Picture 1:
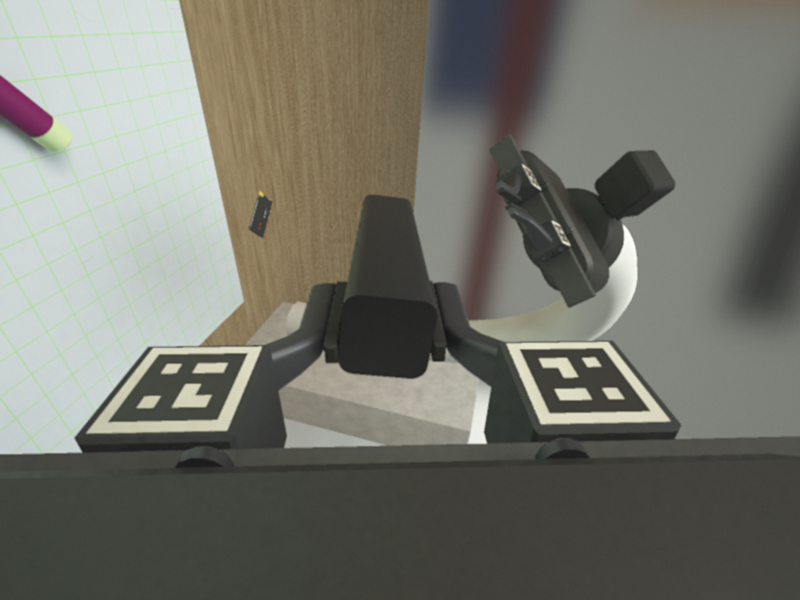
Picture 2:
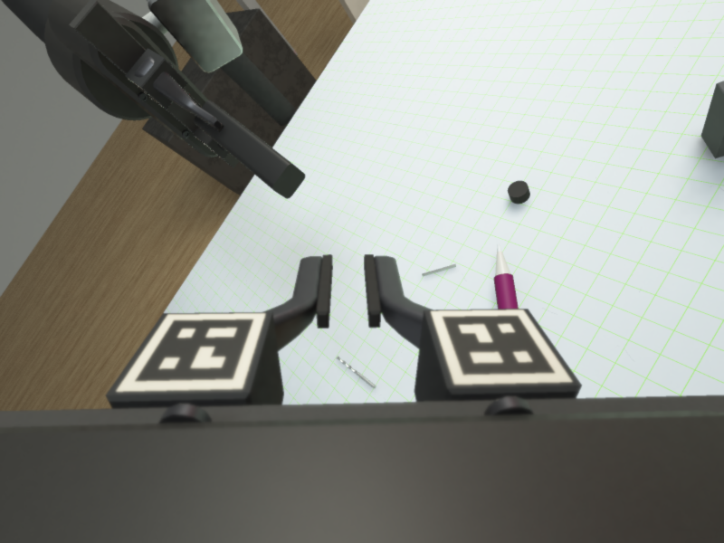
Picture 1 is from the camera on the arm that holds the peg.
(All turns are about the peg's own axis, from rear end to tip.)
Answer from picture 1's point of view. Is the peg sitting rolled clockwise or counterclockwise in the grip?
clockwise
